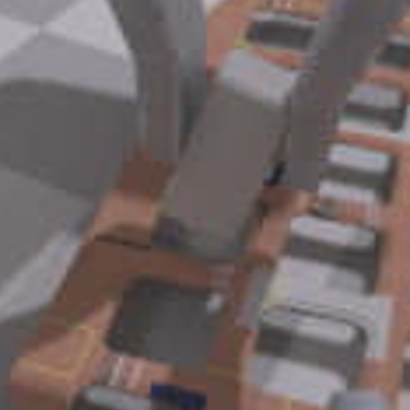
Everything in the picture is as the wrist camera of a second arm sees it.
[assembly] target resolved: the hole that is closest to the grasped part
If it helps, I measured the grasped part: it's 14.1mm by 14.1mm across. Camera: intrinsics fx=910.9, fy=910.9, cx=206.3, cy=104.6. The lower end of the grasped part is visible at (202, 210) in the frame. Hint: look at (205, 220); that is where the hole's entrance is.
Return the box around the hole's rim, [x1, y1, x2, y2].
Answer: [145, 180, 262, 265]

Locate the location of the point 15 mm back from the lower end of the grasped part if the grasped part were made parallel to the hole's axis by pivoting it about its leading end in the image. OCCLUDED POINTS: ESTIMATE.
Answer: (206, 144)

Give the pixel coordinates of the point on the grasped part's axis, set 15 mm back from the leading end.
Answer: (233, 142)

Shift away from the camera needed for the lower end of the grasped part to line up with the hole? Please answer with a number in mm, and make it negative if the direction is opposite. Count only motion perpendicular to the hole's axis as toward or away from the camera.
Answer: 2.2

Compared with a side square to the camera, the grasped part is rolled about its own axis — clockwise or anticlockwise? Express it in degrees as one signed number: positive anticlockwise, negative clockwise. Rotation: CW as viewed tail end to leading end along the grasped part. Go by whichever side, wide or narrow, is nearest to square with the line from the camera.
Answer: -0.1

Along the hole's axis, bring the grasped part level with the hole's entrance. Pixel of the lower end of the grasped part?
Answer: (201, 229)

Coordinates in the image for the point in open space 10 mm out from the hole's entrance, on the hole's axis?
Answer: (208, 179)

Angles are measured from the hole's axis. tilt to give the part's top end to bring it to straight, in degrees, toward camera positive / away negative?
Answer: +7.7°

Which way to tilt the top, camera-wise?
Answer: Toward the camera.

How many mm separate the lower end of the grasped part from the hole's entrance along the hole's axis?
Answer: 4.5 mm

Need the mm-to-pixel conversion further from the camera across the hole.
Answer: 3.9

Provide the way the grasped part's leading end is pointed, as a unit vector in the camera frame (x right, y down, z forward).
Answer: [-0.35, 0.81, 0.46]

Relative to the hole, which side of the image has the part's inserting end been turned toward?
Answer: Left

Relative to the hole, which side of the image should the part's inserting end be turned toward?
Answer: Right

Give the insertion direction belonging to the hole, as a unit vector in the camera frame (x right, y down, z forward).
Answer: [-0.04, 0.80, 0.60]

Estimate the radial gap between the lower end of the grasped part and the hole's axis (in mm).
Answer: 2.3
